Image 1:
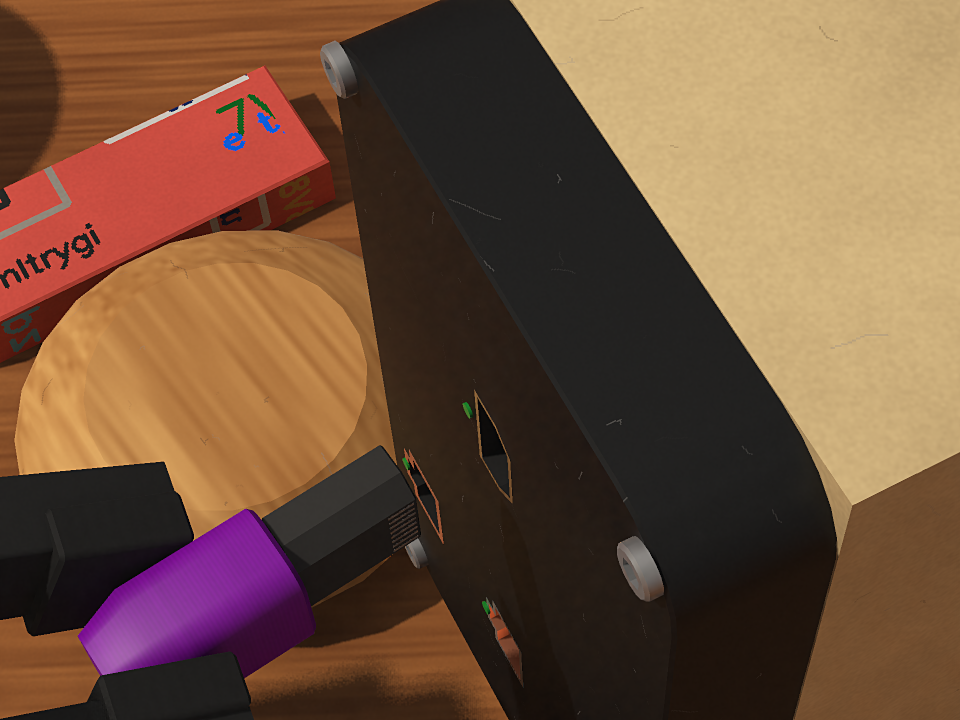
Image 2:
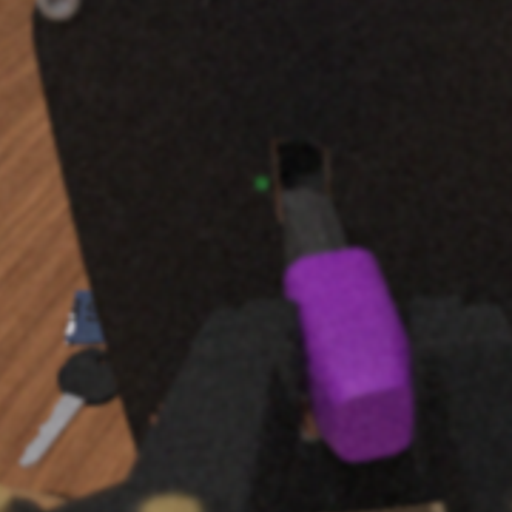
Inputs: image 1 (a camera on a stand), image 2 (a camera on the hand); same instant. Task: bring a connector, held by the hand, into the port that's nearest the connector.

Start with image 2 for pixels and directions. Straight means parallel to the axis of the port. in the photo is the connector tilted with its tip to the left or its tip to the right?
left

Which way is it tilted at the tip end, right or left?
left

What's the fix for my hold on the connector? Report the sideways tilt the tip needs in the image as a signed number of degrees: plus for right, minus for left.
7°
